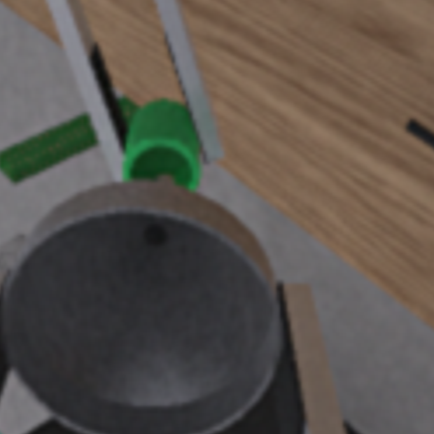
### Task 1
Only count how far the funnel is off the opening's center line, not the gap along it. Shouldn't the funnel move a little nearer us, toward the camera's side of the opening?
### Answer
No

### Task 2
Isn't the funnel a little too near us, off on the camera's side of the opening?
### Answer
Yes

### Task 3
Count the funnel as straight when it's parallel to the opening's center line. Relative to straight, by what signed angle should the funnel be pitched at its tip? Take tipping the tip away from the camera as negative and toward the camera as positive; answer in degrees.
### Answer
+3°

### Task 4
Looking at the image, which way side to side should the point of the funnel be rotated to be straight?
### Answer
Left

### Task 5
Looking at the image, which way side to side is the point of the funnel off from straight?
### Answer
Right
